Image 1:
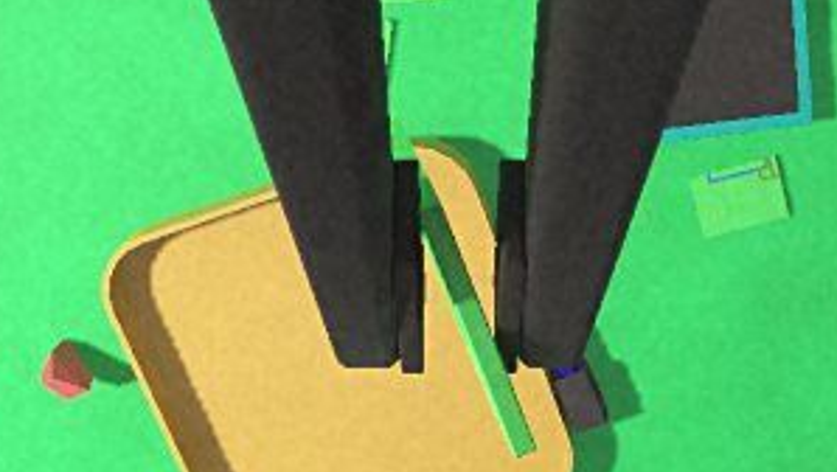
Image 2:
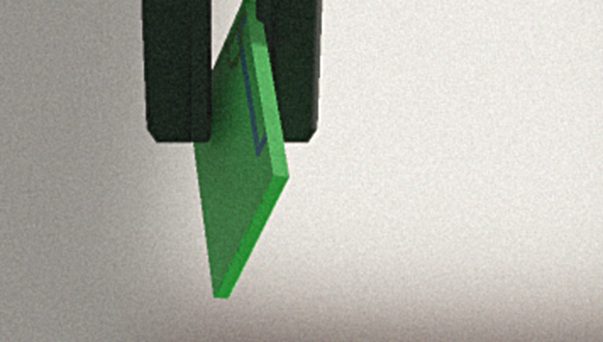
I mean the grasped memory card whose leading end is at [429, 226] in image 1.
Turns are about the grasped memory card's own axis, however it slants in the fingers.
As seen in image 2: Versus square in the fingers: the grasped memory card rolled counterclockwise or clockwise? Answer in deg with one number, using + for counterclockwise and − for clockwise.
-20
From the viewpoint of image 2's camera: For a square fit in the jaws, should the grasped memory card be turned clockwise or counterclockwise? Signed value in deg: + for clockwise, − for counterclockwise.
-20
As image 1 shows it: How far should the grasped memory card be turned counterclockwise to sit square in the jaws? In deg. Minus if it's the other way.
-20
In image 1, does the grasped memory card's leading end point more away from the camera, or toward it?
away
